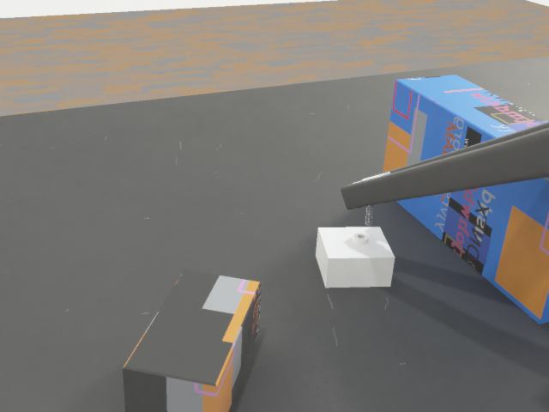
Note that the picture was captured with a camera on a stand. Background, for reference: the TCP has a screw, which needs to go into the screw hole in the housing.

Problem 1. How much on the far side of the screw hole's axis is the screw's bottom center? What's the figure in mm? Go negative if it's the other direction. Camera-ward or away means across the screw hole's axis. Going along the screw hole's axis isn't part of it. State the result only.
-1.7

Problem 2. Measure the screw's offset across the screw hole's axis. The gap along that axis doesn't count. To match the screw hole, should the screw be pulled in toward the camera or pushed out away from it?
Pushed out

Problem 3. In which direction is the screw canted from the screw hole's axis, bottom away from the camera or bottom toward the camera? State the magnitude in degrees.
Away, 5°
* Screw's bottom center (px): (368, 223)
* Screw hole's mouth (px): (360, 236)
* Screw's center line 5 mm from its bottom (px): (369, 214)
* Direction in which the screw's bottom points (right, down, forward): [0.02, 0.85, 0.53]
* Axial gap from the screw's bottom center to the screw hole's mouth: 8.3 mm
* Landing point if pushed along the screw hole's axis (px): (366, 239)
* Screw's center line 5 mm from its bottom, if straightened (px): (369, 214)
